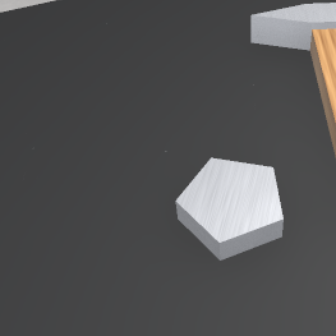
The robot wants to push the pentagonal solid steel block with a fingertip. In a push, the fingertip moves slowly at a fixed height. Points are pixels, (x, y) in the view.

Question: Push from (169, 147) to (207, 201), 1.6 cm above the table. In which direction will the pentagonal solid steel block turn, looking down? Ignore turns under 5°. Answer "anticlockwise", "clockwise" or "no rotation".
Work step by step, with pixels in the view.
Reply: In the view, it goes mostly down.
The center of mass is at (232, 205). Projected to the push's height, it's at (232, 200).
The push's line passes left of the center of mass.
Pushing down, left of the center of mass, turns it counterclockwise.
Answer: anticlockwise
